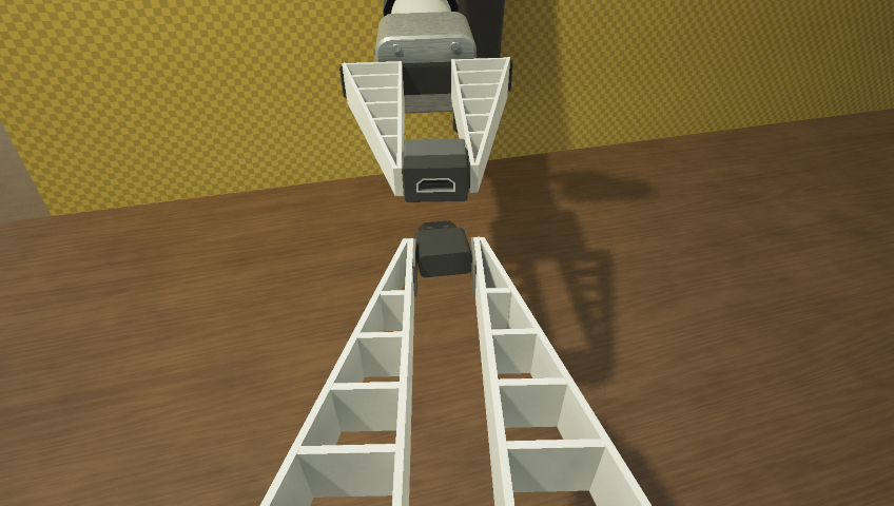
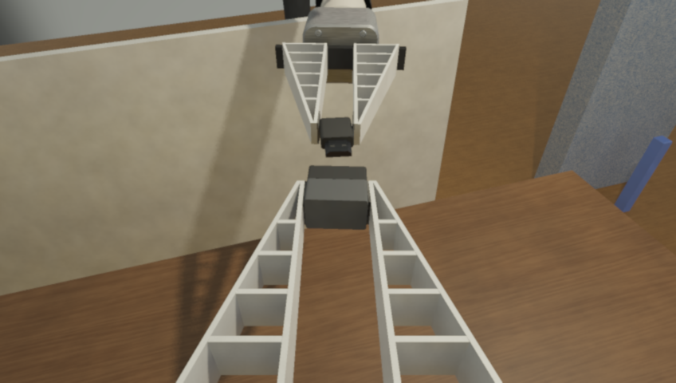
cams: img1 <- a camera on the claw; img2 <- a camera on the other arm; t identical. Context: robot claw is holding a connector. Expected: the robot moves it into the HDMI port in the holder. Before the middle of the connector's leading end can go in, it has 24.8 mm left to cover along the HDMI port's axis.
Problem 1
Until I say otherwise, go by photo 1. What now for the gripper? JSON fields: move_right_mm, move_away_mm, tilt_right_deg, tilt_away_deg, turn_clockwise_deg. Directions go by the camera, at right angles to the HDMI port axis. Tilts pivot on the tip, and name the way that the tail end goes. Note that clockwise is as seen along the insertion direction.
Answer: {"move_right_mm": 0.0, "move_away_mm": -2.5, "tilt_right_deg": -6, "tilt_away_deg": 7, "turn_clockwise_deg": 0}

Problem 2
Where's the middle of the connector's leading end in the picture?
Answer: (436, 226)

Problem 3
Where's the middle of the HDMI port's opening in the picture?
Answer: (435, 185)

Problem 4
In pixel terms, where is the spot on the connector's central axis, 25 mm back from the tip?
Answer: (445, 263)

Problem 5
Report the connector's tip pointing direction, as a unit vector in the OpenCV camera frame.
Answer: [-0.13, -0.53, 0.84]

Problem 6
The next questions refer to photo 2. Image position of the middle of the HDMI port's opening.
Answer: (337, 179)

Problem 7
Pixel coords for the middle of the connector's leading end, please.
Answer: (338, 154)

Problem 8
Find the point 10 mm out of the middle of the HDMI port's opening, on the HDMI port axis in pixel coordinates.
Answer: (338, 167)

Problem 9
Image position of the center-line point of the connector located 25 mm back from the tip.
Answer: (335, 124)

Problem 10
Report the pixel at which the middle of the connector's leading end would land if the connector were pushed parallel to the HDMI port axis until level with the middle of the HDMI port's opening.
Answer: (337, 184)

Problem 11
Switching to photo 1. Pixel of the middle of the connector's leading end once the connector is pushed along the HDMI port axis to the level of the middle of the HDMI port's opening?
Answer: (435, 190)

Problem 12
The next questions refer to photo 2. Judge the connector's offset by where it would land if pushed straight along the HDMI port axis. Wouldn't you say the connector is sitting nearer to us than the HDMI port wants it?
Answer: No

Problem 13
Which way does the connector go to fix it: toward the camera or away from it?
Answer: Toward the camera, 2.5 mm.
